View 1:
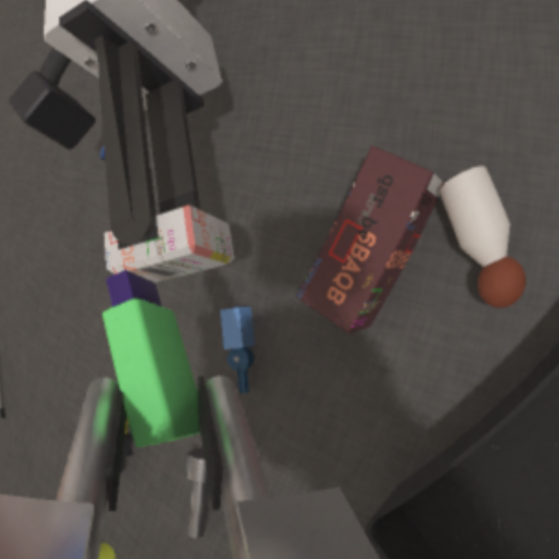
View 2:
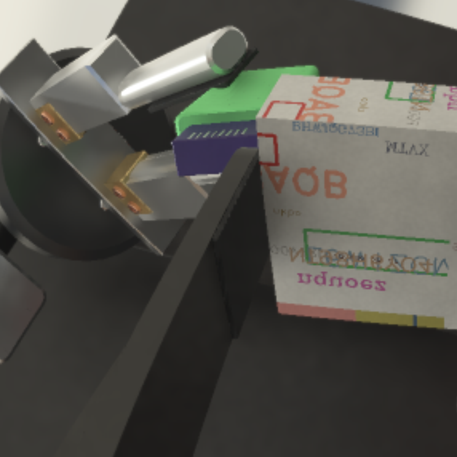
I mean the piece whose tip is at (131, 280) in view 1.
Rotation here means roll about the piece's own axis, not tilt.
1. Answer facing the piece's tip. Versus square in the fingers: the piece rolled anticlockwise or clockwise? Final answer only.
clockwise

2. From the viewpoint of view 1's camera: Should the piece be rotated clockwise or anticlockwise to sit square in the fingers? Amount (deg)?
29 degrees clockwise

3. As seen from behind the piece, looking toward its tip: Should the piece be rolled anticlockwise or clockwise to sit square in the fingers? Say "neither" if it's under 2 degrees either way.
clockwise
